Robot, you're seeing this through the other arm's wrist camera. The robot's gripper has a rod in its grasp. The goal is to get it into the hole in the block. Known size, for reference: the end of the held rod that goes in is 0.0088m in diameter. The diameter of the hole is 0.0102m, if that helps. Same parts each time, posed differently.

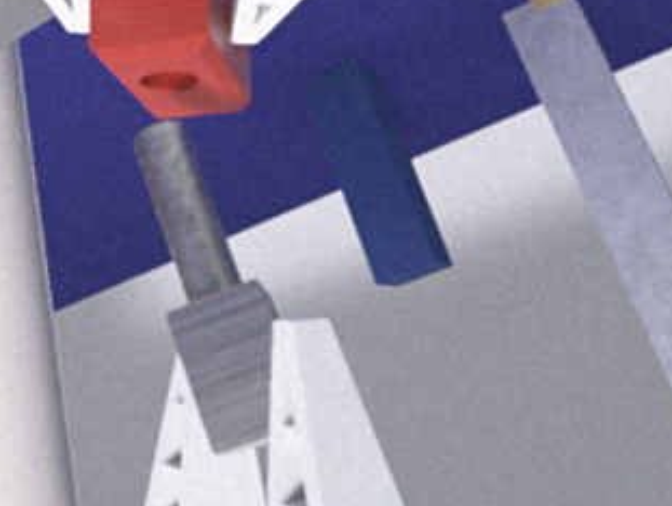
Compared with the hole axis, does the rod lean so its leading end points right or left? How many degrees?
Left, 17.7°

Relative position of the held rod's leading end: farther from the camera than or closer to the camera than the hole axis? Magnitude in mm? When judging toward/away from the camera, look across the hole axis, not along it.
Closer, 8 mm

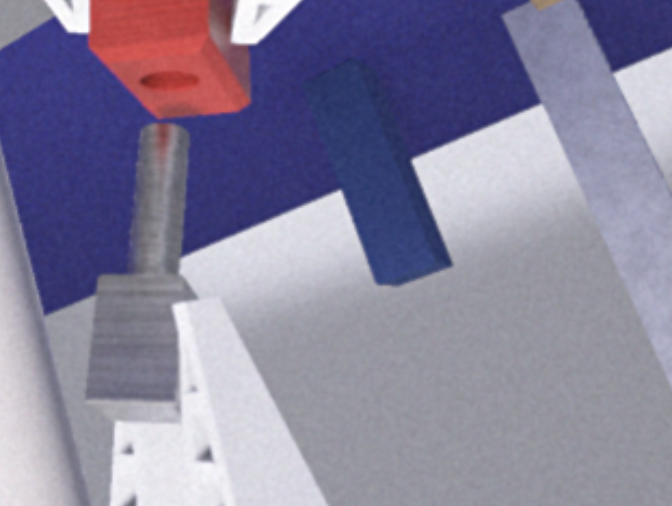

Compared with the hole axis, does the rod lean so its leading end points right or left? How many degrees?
Right, 5.0°

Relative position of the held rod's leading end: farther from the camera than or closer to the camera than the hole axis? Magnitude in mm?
Farther, 9 mm

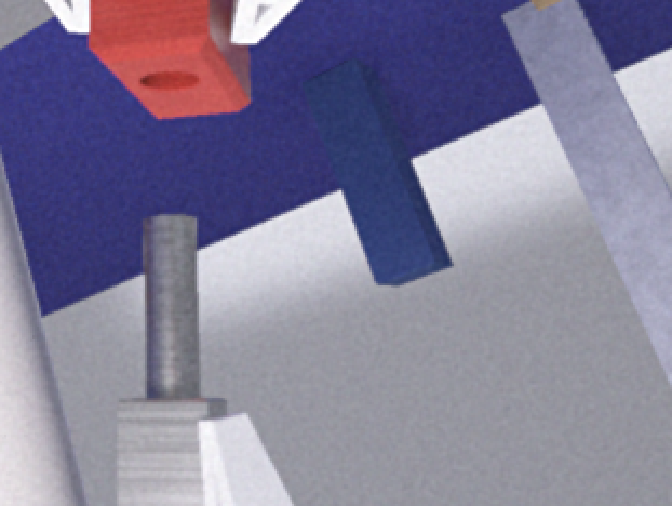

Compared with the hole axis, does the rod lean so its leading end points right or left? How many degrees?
Left, 0.2°

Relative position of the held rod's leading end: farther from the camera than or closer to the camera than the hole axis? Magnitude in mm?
Farther, 1 mm
